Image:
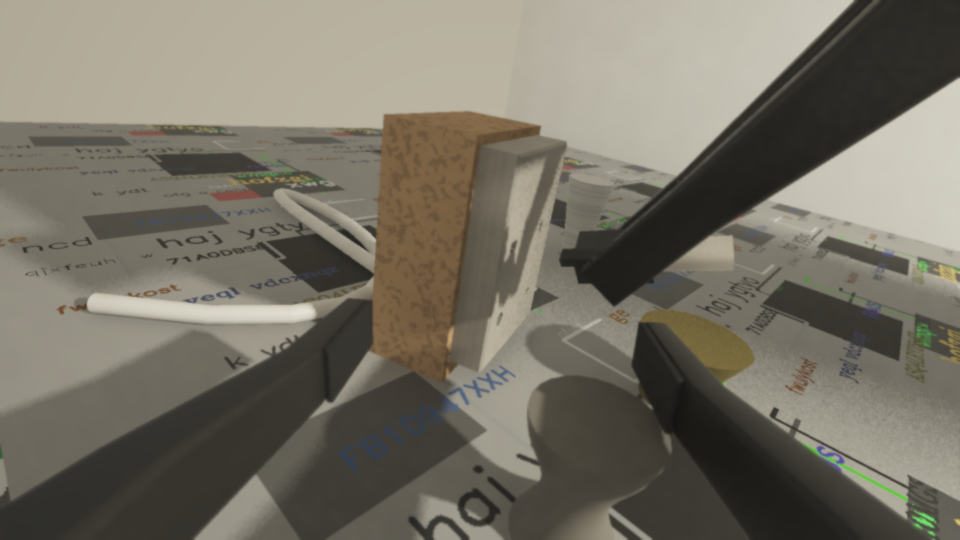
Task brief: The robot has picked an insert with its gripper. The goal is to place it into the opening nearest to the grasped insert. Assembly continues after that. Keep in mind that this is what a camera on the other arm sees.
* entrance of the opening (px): (513, 246)
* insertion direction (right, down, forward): [-0.90, -0.30, 0.33]
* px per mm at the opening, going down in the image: 3.5
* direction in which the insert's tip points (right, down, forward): [-0.90, 0.02, 0.44]
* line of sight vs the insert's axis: 74°
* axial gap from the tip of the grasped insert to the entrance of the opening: 1.51 cm
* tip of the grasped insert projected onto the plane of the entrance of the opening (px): (509, 242)
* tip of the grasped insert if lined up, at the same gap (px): (563, 261)
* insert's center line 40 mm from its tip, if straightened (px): (721, 306)
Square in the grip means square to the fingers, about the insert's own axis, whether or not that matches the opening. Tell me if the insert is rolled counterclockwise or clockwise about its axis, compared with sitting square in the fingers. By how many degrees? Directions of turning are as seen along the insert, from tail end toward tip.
Unclear from this view: probably between 4° counterclockwise and 33° counterclockwise. I'd look again from closer, or from another side.
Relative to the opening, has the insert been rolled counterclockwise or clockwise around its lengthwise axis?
counterclockwise
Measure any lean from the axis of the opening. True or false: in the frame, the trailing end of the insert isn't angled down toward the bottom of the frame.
True
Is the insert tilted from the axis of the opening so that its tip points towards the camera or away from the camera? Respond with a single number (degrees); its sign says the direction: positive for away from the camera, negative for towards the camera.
7
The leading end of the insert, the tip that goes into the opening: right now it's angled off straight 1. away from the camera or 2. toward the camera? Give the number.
1
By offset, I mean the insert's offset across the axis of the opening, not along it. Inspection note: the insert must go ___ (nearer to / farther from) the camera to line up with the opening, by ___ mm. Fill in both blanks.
Farther from, 5.1 mm
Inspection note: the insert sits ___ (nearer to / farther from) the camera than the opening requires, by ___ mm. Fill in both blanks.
Nearer to, 5.1 mm
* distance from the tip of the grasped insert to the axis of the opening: 0.51 cm
